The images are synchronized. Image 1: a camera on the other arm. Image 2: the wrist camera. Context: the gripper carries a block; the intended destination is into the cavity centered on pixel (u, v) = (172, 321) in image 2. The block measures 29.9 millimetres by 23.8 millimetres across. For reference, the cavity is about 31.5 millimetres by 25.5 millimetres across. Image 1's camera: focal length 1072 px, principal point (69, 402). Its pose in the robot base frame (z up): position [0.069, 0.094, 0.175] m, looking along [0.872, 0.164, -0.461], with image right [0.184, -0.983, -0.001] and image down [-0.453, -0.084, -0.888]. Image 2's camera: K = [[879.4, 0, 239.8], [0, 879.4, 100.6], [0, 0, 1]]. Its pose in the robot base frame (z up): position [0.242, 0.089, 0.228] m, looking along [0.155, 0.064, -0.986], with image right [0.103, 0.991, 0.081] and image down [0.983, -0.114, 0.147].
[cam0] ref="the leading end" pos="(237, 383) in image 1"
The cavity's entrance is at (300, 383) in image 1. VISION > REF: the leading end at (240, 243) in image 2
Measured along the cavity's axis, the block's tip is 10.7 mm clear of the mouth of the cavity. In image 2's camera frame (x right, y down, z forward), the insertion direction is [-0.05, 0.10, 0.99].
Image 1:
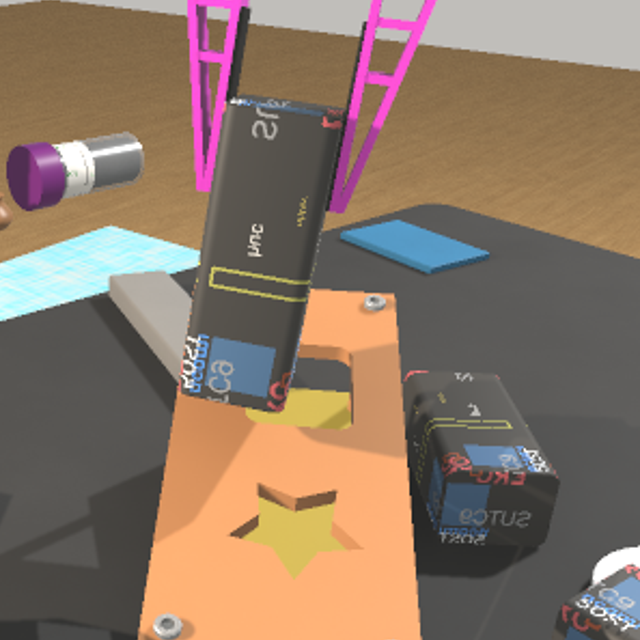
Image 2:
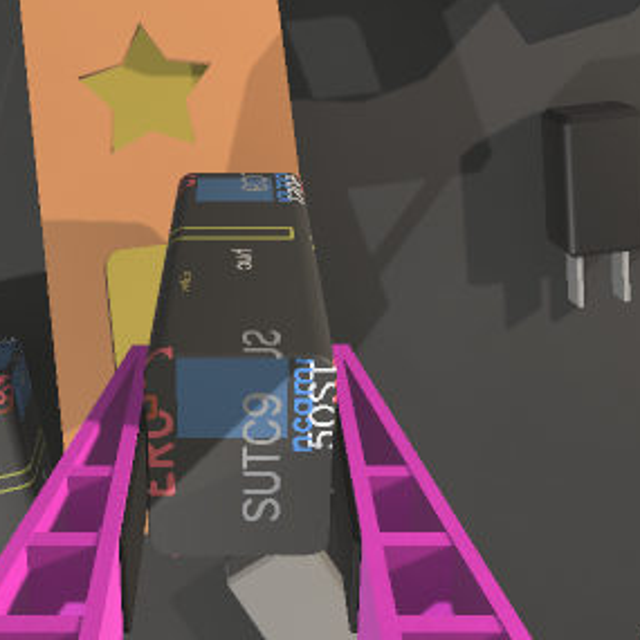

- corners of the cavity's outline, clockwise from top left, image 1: (251, 340), (351, 347), (354, 430), (244, 421)
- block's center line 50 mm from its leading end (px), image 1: (276, 168)
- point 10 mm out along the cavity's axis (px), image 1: (304, 351)
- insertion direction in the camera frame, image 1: [0.05, 0.75, 0.66]
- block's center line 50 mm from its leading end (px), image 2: (240, 397)
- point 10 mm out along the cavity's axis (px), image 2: (171, 329)
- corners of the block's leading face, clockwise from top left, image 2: (177, 171), (302, 171), (299, 312), (180, 312)
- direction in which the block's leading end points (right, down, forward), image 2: [0.00, -0.28, 0.96]
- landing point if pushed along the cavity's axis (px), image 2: (237, 240)
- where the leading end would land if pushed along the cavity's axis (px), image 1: (234, 417)
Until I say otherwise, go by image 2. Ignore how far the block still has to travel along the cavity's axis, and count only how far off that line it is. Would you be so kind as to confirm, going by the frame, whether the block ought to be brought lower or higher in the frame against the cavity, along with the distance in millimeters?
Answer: Lower, 16.4 mm
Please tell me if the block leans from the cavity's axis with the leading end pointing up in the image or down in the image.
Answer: up
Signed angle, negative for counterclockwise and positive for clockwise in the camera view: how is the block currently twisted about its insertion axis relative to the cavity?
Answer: 6°
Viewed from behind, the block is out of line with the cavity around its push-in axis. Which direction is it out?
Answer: Clockwise
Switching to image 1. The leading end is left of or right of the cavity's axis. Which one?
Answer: left
